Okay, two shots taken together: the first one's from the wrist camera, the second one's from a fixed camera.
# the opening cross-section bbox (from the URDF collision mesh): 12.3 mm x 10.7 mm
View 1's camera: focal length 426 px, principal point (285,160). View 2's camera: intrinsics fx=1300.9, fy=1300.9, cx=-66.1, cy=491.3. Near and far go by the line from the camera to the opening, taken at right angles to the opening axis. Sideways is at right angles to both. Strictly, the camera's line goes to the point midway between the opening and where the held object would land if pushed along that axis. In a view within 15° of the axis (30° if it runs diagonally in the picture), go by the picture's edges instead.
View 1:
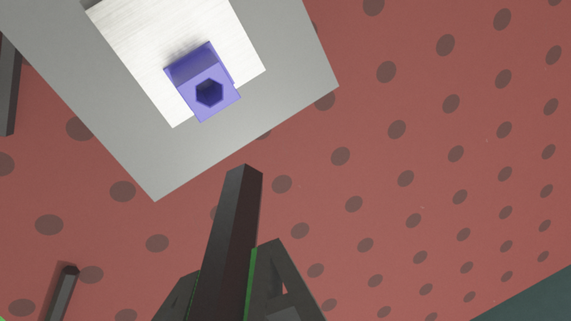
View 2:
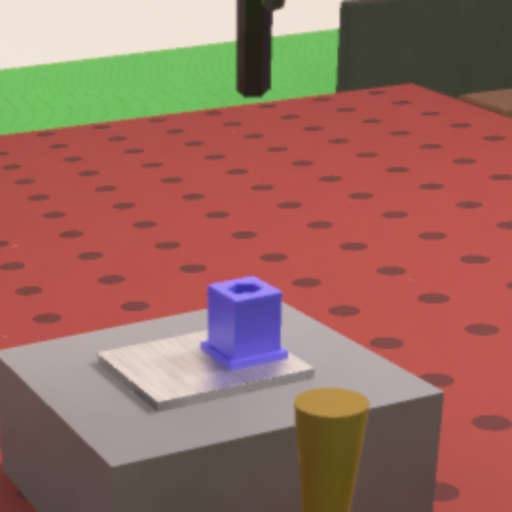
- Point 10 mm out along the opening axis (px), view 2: (244,261)

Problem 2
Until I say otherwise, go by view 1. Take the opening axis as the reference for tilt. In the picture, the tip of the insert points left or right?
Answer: right

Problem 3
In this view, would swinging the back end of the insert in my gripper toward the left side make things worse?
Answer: Yes
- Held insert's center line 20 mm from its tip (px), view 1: (237,223)
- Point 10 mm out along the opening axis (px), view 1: (214,101)

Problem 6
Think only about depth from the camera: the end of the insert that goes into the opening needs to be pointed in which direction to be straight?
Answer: Toward the camera

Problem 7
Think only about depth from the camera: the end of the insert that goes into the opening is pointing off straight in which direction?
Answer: Away from the camera
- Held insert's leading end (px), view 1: (244,180)
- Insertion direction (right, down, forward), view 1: [-0.33, -0.45, 0.83]
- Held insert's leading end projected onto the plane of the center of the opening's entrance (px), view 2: (249,290)
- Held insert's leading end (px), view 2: (253,90)
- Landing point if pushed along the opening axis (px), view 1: (202,97)
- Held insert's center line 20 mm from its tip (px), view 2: (254,35)
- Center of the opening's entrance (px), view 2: (244,288)

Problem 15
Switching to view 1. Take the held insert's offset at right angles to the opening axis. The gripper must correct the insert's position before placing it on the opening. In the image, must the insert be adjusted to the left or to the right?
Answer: To the right
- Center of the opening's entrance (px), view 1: (209,92)

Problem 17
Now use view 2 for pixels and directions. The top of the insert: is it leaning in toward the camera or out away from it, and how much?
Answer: In toward the camera, 20 degrees

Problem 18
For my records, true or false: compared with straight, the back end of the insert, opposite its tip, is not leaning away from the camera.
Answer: True
